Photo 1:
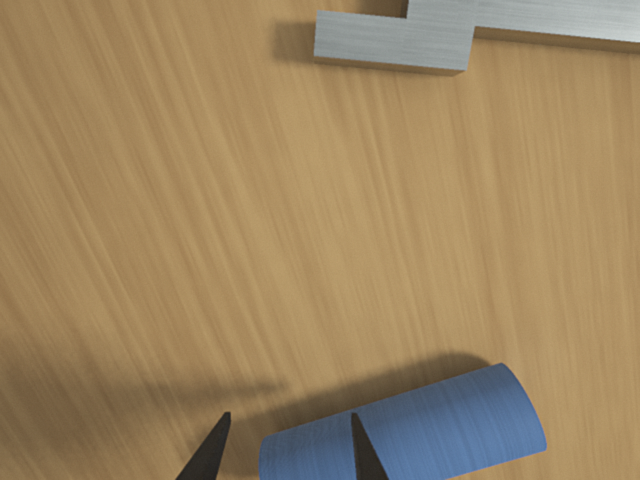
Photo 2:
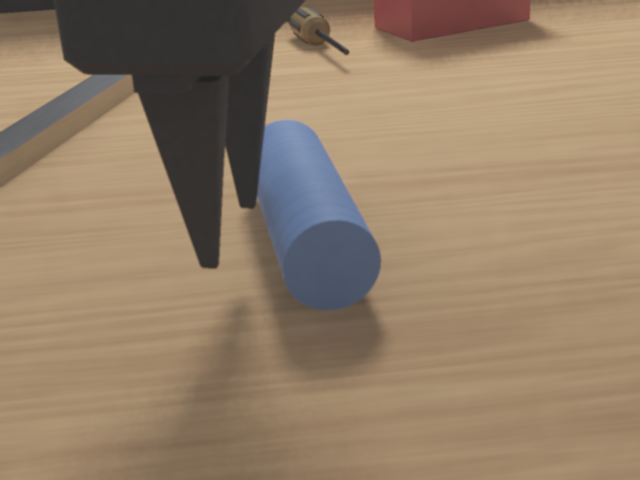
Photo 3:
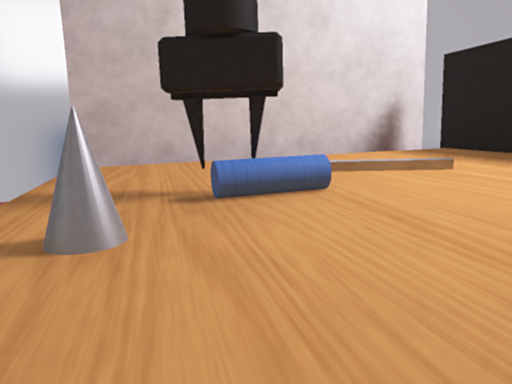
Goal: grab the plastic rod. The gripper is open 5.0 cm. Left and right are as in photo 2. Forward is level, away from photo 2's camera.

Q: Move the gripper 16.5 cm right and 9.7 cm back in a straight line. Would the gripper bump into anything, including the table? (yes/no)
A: yes
